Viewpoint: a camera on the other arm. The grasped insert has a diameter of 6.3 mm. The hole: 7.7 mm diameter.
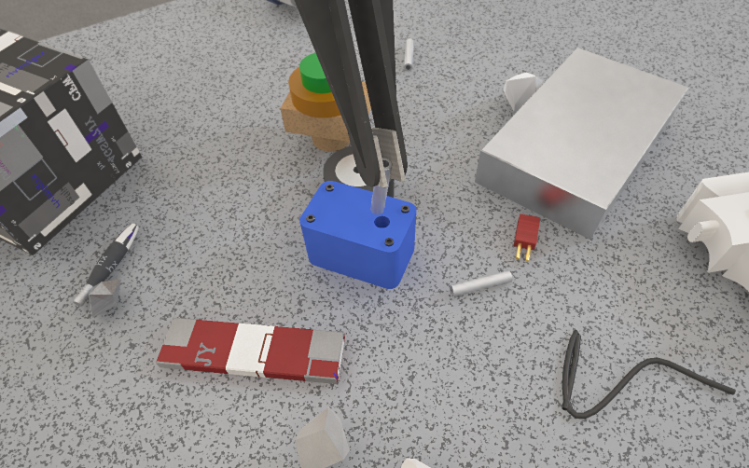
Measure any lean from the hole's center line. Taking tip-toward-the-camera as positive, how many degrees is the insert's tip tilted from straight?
-6 degrees

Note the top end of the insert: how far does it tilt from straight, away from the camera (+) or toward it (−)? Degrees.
-6°

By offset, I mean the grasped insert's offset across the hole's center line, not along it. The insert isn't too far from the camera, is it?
No, it isn't.

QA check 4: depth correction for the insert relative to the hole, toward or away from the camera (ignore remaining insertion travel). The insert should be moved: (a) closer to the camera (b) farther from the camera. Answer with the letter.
b

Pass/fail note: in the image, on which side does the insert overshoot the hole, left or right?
Left

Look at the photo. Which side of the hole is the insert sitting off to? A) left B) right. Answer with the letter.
A

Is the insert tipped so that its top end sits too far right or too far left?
right

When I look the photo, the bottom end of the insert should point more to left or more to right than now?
right

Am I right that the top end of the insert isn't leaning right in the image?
No
